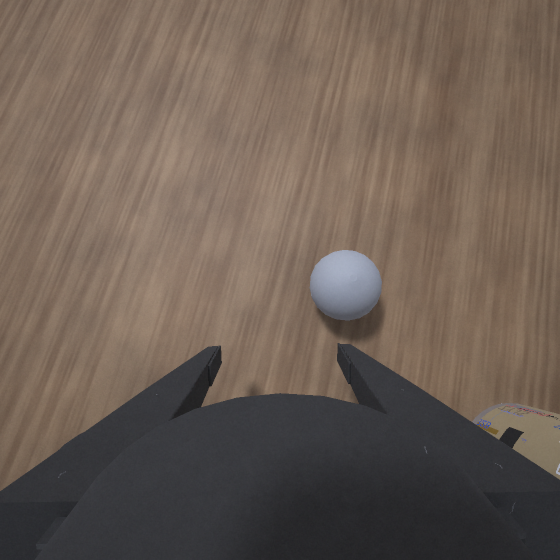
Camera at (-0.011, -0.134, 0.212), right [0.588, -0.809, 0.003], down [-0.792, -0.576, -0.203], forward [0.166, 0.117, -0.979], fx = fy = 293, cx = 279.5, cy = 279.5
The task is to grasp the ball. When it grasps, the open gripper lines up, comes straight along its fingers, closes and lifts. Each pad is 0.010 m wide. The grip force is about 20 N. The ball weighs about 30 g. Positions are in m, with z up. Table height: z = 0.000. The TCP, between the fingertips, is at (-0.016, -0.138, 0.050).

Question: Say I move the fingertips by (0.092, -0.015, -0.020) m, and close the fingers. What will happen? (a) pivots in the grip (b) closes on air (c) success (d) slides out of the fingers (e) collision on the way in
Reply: e

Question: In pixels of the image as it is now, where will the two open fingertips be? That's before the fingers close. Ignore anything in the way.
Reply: (333, 249) and (429, 247)

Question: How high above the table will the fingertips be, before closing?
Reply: 0.030 m

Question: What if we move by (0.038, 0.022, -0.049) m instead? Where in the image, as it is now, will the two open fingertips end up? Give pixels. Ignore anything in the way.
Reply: (243, 289) and (327, 287)
